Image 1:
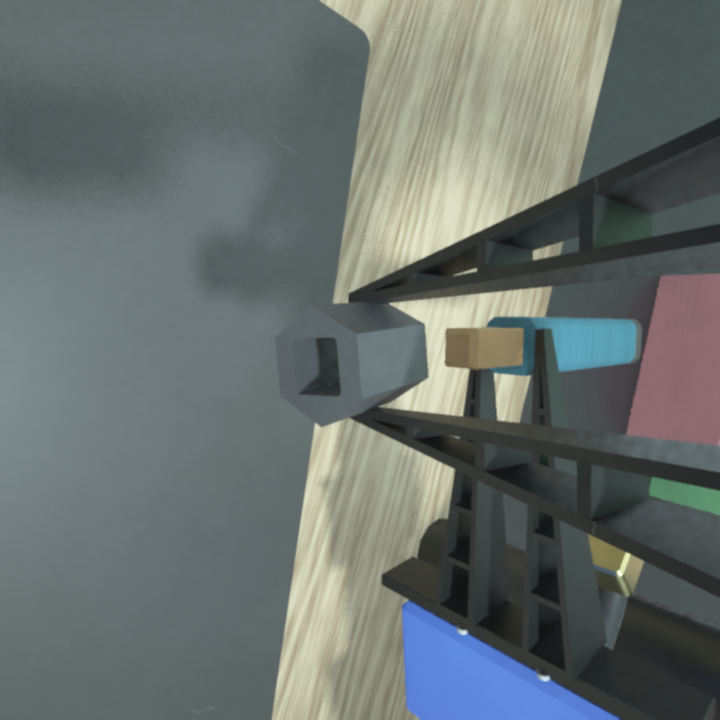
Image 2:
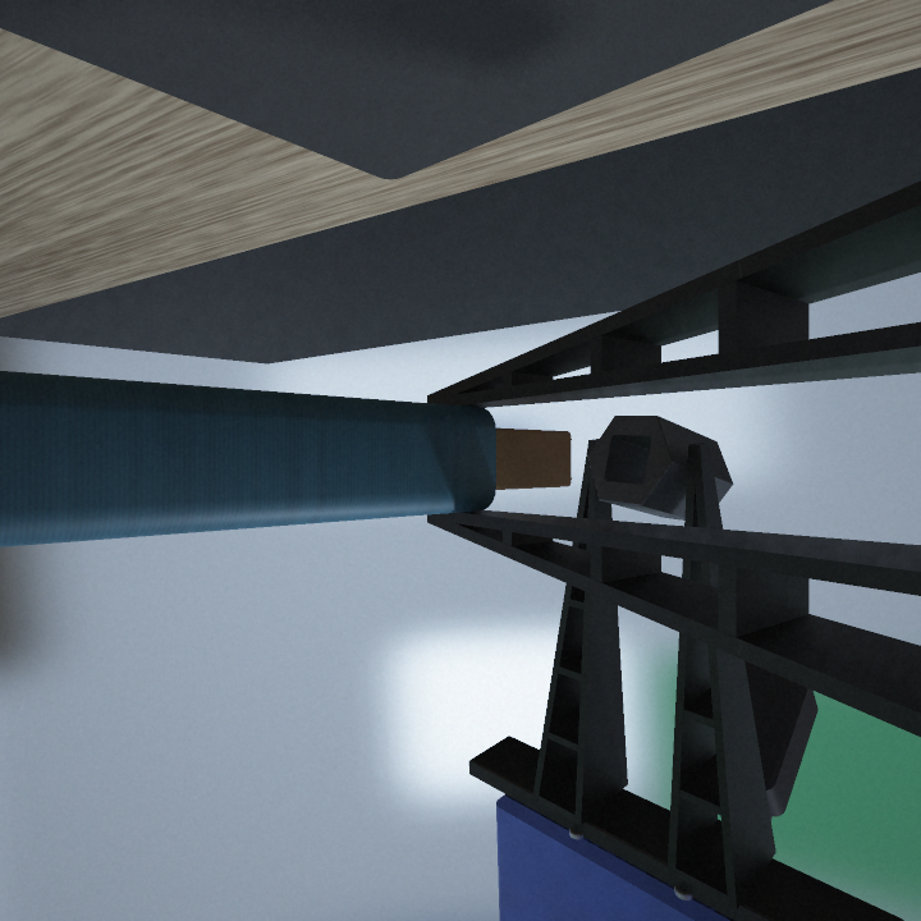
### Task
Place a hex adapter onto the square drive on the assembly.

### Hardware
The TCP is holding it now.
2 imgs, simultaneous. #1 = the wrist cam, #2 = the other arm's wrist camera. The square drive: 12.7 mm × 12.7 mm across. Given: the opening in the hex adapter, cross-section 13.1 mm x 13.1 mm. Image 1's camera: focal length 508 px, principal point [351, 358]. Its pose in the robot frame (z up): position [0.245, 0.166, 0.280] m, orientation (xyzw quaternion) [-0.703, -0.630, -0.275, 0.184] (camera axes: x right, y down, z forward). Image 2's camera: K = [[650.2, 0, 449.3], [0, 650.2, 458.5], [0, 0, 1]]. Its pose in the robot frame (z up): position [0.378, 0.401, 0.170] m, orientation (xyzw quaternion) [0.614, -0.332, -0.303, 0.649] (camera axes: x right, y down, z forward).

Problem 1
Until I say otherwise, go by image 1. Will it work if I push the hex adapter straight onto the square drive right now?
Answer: No. Swing the hex adapter's back end 5° up in the image and 12° farther from the camera, pivoting on its leading end. Roll it 3° clockwise, as seen from its back end. Then slide it straight on.
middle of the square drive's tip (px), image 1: [457, 348]
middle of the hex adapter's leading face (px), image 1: [388, 351]
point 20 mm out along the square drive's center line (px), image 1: [415, 350]
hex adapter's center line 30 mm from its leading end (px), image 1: [317, 366]
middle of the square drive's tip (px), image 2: [554, 459]
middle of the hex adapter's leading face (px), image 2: [627, 458]
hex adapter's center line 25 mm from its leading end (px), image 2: [678, 476]
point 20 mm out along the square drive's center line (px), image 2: [603, 459]
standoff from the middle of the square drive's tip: 31 mm
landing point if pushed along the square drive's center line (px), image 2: [554, 458]
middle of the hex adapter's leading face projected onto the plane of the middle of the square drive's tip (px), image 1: [457, 348]
